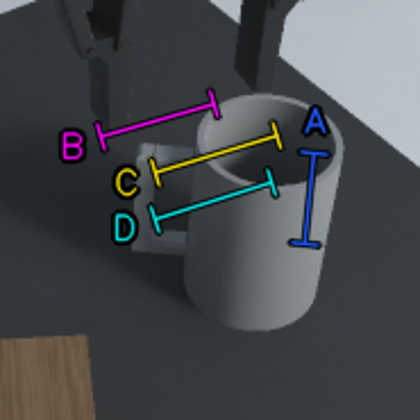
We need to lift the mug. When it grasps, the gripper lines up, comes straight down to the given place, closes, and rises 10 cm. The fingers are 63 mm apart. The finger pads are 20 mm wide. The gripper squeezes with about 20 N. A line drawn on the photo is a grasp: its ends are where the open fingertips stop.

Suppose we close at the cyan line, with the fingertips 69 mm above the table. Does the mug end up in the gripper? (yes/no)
yes
